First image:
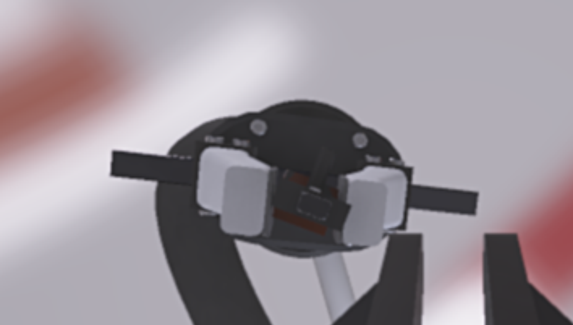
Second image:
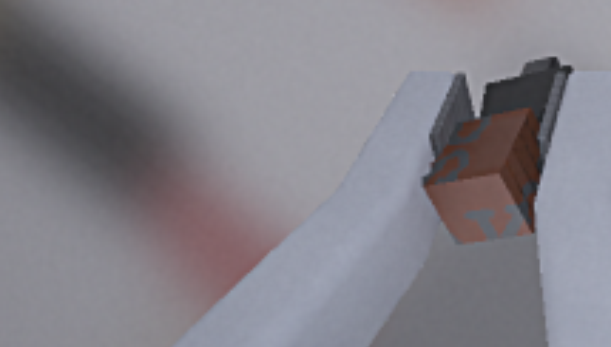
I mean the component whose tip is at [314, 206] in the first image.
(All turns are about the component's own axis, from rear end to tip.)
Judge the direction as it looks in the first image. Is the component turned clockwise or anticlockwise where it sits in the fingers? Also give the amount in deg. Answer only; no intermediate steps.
clockwise, 15 deg

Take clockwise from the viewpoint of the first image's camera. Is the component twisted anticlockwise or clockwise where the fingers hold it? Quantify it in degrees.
clockwise, 15 deg

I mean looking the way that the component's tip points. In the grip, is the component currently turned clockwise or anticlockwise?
anticlockwise

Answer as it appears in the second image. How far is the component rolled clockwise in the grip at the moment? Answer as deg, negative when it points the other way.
-15
